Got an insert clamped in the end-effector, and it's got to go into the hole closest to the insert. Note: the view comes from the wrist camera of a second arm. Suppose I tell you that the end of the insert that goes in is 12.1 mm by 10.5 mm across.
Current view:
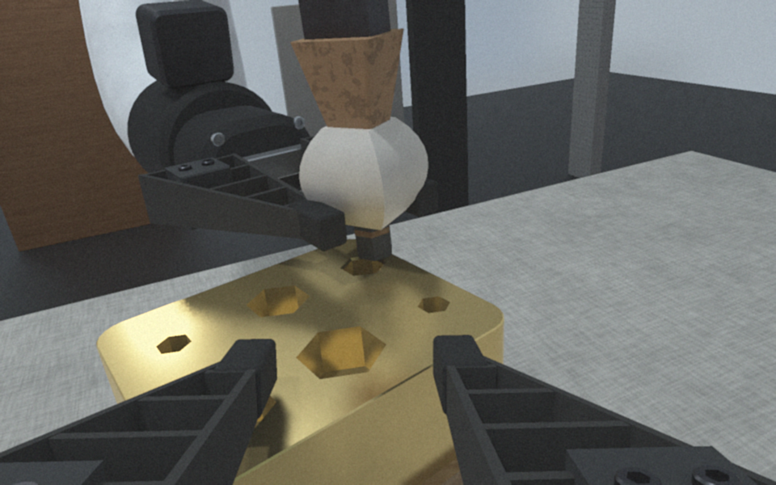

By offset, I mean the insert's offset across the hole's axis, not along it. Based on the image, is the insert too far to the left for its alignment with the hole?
No
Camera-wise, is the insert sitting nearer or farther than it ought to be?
farther
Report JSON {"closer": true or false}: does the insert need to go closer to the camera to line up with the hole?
{"closer": true}
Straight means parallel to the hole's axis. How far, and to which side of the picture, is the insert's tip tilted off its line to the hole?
1.7° to the right
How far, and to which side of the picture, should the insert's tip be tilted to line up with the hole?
1.7° to the left
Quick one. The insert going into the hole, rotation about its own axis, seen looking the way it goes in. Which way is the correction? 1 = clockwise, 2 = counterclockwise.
1
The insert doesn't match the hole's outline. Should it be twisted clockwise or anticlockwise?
clockwise
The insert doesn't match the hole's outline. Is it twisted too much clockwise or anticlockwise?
anticlockwise
